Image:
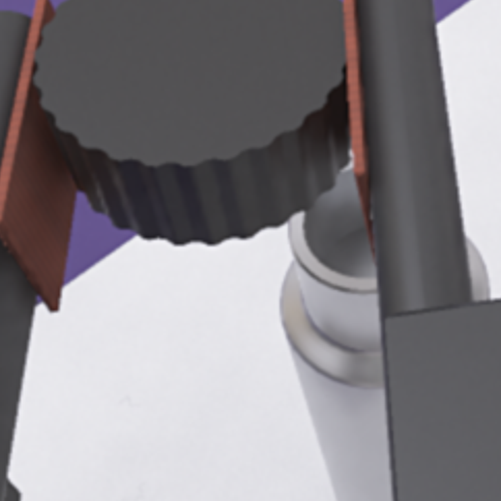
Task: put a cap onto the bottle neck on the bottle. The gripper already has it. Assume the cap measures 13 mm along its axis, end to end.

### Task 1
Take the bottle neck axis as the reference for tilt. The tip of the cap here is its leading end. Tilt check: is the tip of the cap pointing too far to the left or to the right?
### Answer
left
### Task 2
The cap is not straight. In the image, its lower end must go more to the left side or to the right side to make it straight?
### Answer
right
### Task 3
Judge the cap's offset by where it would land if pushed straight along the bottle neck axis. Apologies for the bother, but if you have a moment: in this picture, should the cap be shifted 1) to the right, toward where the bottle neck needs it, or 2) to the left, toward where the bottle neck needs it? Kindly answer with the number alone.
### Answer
1
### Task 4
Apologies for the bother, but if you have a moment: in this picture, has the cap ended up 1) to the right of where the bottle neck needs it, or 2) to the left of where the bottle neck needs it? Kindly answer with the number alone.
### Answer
2
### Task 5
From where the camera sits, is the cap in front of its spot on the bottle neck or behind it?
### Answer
in front
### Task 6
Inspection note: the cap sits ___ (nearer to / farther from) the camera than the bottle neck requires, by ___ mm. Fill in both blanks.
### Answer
Nearer to, 7 mm
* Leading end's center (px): [217, 125]
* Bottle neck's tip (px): [372, 218]
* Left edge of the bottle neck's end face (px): [291, 239]
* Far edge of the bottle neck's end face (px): [355, 157]
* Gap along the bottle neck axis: 3.4 cm
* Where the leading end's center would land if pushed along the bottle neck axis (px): [268, 290]
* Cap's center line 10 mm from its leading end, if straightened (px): [197, 63]
